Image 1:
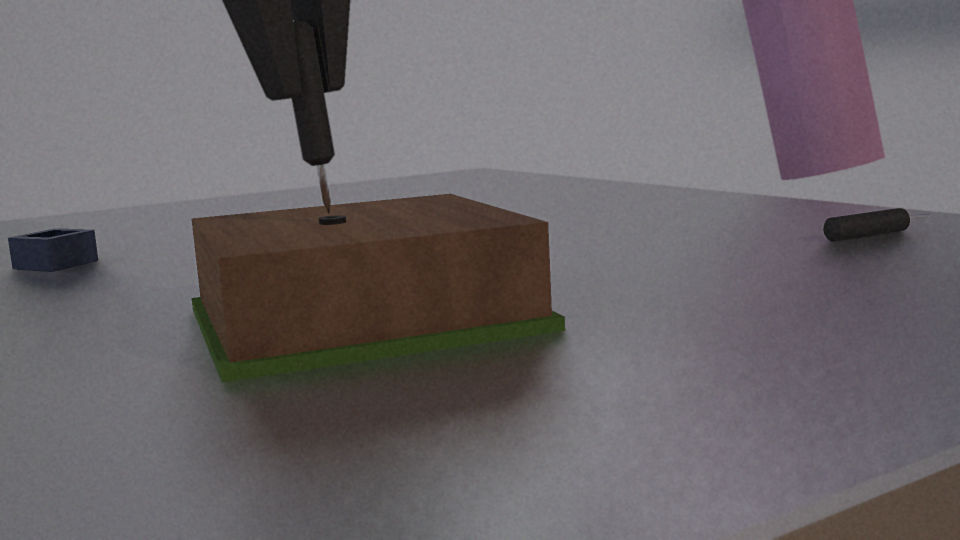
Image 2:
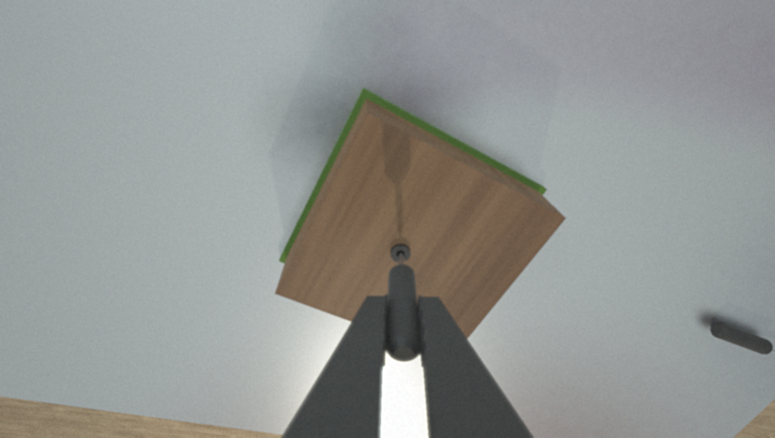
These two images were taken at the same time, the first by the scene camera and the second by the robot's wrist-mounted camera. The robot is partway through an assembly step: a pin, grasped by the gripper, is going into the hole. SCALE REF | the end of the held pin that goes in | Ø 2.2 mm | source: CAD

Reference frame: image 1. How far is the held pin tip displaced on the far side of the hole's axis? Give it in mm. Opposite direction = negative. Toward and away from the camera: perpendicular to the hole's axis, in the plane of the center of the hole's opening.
1.1
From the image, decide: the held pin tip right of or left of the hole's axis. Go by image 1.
Left
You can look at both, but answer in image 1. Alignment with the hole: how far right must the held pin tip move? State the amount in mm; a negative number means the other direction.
0.8
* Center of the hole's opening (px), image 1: (332, 217)
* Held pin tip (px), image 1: (328, 213)
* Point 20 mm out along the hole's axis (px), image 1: (326, 146)
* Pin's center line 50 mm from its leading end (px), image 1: (296, 34)
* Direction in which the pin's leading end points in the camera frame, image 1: [0.14, 0.96, 0.22]
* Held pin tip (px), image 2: (400, 252)
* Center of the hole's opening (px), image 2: (400, 254)
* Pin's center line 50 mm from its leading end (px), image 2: (403, 345)
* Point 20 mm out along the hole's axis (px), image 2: (405, 285)
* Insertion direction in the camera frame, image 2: [-0.06, -0.45, 0.89]
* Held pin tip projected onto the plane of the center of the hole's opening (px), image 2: (400, 251)
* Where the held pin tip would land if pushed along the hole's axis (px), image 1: (329, 217)
